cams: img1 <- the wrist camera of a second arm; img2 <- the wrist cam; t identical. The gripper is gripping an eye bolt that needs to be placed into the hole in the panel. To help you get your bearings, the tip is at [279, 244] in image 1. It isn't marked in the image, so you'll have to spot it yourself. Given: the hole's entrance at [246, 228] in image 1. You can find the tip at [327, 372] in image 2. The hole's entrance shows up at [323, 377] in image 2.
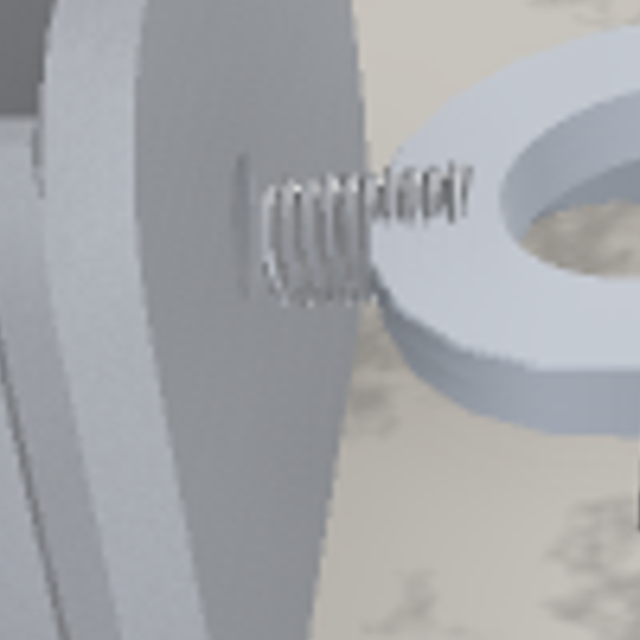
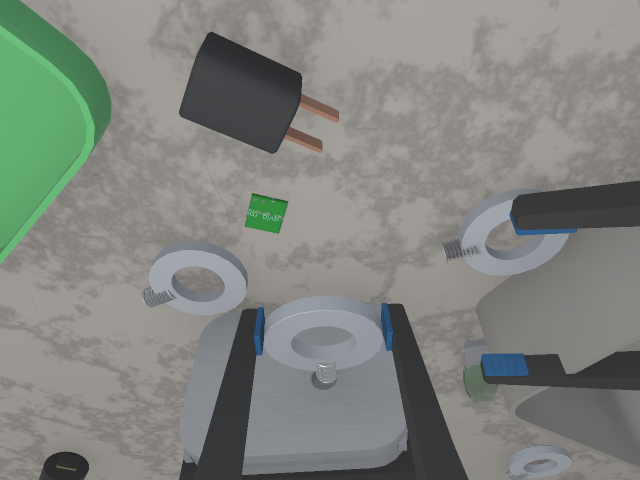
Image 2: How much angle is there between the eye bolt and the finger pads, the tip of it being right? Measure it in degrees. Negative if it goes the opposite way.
2
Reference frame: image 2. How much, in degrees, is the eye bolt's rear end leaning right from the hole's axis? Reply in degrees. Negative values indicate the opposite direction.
2
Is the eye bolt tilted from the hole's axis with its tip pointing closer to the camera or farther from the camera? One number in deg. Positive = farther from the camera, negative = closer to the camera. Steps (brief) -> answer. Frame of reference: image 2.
Tip at [327, 372]
50 mm back along its center line: [320, 306]
If it were straight, that would be at [311, 294]
The difference has a component of 12.8 px closer to the camera
At about 2.19 px/mm, that's 12.8 / 2.19 = 5.8 mm
Its rear end leans asin(5.8 / 50) = 7° that way, so its tip points farther from the camera
Answer: 7
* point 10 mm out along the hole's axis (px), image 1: [377, 224]
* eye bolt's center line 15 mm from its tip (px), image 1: [474, 227]
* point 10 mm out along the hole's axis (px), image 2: [321, 364]
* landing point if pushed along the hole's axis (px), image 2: [328, 376]
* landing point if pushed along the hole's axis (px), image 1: [243, 245]
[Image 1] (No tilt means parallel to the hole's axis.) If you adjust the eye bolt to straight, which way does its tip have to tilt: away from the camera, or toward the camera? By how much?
Toward the camera, 6 degrees
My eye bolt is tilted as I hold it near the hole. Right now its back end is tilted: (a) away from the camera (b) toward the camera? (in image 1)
b
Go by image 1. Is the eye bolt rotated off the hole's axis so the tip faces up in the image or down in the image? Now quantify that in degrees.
3° down
